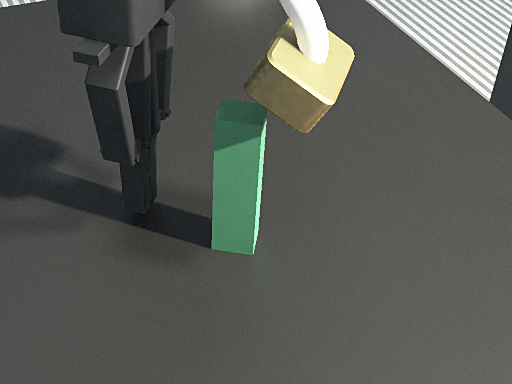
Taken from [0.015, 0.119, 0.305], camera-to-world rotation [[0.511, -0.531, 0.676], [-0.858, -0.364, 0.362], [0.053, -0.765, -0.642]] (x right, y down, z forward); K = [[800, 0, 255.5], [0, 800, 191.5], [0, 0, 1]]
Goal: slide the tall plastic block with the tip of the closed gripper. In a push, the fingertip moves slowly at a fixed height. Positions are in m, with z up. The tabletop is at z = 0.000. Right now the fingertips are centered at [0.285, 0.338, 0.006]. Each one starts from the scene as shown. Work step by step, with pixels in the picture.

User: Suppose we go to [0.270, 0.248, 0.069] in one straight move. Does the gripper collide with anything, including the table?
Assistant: Path of the gripper's tip: [140, 202] to [273, 187]
Height above the table: 0.006 m to 0.069 m
After 0.049 m, a finger hits the tall plastic block at [222, 106].
Answer: Yes.

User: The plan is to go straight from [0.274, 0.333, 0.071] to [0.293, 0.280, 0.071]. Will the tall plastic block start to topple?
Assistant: Center of mass: [238, 180]
Path: [130, 118] to [238, 135]
The push is 0.071 m up, and the edge of the base is 0.011 m past the center of mass.
Tipping takes table friction over about 0.2, and most tables have more.
Answer: Yes.
